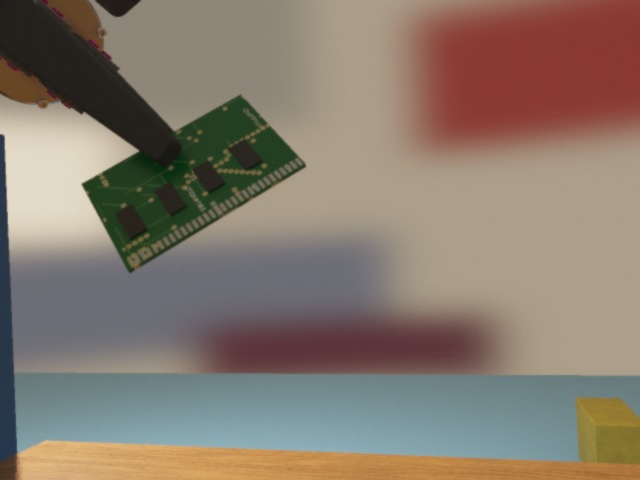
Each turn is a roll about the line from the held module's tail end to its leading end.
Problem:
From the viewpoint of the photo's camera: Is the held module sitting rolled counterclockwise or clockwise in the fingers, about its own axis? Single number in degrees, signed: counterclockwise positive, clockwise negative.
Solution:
-19
